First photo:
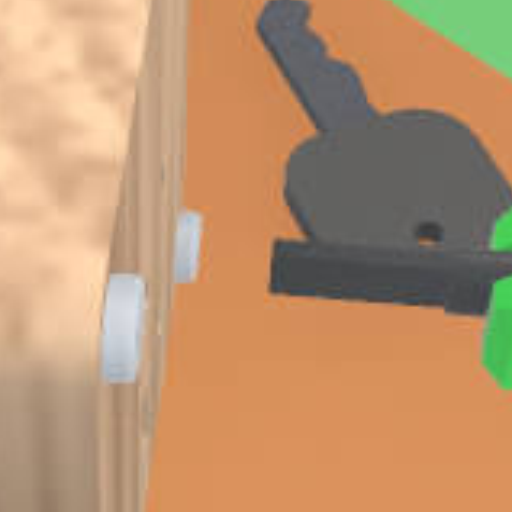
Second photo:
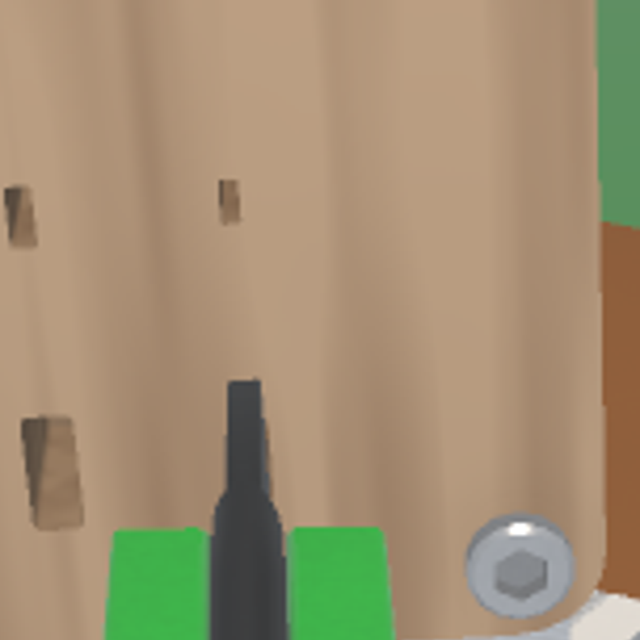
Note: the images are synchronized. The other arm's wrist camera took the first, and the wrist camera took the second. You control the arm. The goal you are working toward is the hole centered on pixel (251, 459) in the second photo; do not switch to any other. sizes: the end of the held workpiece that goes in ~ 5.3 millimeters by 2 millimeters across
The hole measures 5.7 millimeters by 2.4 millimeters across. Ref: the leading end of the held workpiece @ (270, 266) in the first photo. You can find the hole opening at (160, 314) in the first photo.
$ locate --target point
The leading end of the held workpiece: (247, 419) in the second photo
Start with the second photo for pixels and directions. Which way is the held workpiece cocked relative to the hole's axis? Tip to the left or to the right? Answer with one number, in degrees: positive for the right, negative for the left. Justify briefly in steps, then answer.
Tip at (247, 419)
20 mm back along its center line: (248, 585)
If it were straight, that would be at (248, 585)
The difference has a component of 0.0 px to the right
At about 19.51 px/mm, that's 0.0 / 19.51 = 0.0 mm
Its back end leans asin(0.0 / 20) = 0° that way
Answer: 0
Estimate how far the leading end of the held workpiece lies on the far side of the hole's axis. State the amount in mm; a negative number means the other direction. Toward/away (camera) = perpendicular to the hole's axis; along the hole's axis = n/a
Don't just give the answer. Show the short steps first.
The second photo: tip at (247, 419), hole at (251, 459)
The first photo: tip at (270, 266), hole at (160, 314)
Let g be the gap along the axis, d the offset away from the second photo's camera, and s the offset to the right in the second photo
s ≈ -0.2 mm
In the second photo it looks -2.3 mm out along the axis: 0.44 g + 0.9 d = -2.3
In the first photo it looks 9.2 mm out along the axis: 1.0 g + 0.04 d + 0.04 s = 9.2
Solving: g = 9.5 mm, d = -7.2 mm
Answer: -7.2
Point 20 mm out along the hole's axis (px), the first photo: (382, 333)
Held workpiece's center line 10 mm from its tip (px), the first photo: (386, 275)
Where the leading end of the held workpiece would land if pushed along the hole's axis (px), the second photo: (247, 353)
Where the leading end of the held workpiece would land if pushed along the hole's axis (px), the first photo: (161, 257)
